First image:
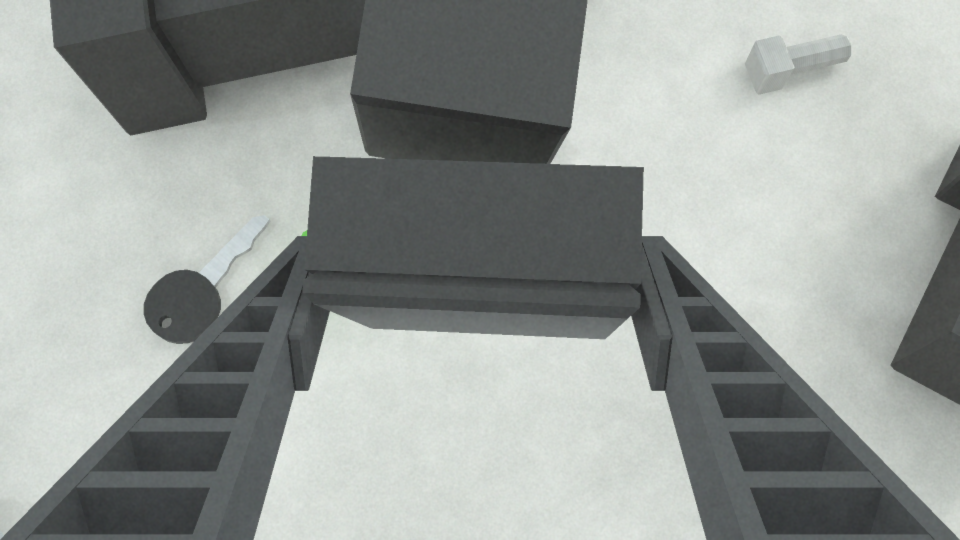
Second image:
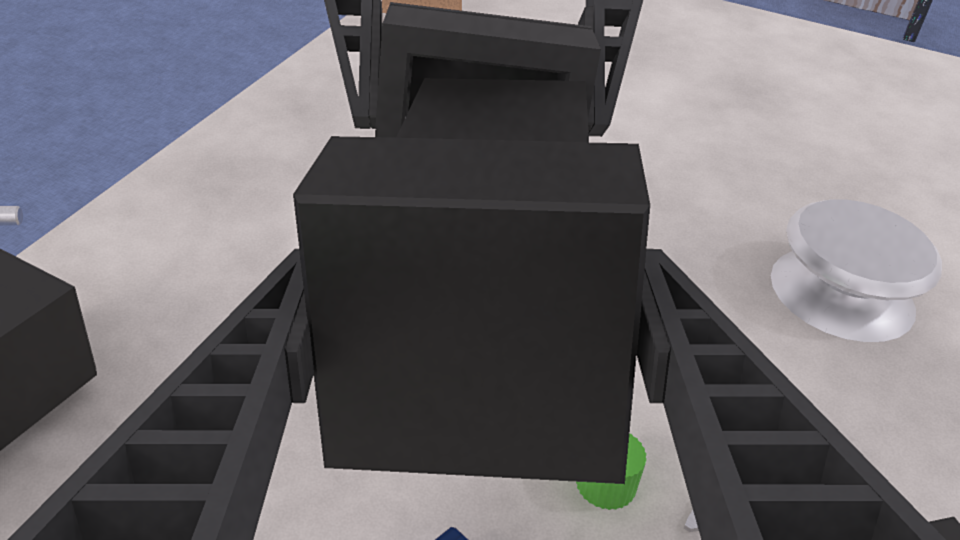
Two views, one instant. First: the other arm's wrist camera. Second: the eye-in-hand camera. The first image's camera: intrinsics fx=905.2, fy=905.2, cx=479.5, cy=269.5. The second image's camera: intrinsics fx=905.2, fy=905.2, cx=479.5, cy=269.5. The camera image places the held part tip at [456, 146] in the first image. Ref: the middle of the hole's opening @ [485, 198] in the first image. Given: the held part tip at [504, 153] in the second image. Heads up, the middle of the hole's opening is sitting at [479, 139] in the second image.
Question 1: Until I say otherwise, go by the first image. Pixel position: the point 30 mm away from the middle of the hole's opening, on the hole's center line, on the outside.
[493, 46]

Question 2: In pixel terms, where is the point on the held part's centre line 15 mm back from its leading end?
[467, 71]

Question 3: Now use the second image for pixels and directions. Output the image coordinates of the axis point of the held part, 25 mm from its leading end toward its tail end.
[497, 194]

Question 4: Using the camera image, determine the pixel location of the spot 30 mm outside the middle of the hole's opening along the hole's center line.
[479, 187]

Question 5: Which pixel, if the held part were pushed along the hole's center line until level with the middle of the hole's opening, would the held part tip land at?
[503, 139]

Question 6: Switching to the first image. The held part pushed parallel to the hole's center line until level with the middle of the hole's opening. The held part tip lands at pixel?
[453, 196]

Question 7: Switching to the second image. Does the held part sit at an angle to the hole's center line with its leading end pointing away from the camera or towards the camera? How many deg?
away, 1°

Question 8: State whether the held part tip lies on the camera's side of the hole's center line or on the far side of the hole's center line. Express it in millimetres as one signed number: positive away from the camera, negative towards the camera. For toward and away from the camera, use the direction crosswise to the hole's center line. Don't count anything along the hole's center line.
0.2

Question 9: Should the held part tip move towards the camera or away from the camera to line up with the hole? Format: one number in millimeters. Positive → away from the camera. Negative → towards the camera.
-0.2

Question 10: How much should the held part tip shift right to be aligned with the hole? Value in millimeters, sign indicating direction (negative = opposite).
-6.1

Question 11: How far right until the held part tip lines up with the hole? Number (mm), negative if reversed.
-6.1

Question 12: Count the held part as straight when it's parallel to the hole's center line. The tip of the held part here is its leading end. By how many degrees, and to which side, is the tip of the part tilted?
5° to the right

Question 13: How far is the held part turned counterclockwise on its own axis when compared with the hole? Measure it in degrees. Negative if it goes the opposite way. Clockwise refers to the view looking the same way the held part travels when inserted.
7

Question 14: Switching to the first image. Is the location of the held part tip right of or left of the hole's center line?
left
